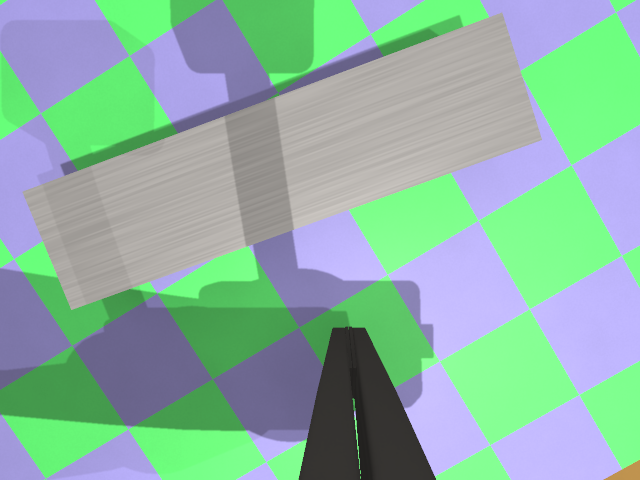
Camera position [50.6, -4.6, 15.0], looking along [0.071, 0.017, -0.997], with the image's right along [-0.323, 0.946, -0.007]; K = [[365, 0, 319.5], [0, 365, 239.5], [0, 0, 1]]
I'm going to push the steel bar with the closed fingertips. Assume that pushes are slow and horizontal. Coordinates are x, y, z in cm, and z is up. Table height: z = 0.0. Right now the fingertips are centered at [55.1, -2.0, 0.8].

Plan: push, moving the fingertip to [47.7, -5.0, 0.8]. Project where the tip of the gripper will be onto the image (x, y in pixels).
[338, 136]

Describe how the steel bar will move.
It slides, and turns counterclockwise by about 25° (seen from above).
